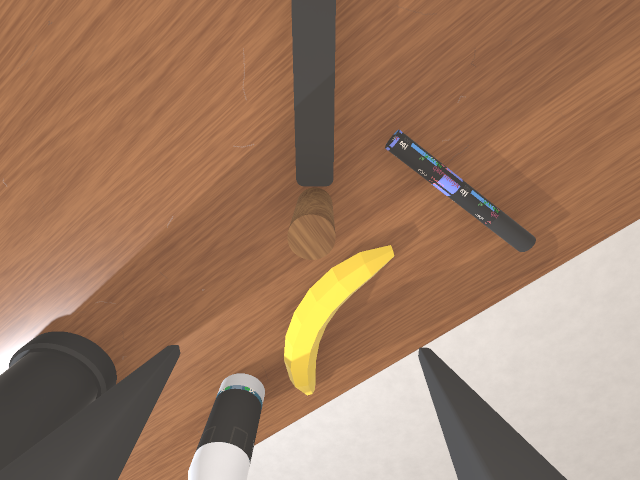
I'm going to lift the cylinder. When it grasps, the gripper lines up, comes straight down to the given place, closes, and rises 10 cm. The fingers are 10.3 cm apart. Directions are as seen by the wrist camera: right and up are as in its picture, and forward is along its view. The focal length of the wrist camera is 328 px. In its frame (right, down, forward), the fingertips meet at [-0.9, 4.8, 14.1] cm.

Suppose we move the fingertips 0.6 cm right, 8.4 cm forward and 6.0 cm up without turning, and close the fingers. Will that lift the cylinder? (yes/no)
yes

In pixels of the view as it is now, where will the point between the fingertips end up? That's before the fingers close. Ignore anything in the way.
[315, 221]

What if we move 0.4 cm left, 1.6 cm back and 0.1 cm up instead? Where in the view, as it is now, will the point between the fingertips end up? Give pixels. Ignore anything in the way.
[286, 363]

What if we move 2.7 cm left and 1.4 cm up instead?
[235, 317]

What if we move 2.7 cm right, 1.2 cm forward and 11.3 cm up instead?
[357, 100]

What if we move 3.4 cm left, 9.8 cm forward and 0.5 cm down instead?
[261, 312]

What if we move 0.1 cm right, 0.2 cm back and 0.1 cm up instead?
[300, 351]

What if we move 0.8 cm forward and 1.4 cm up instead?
[300, 314]

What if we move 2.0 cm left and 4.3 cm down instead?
[253, 451]

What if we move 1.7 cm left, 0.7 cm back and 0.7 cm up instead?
[255, 338]
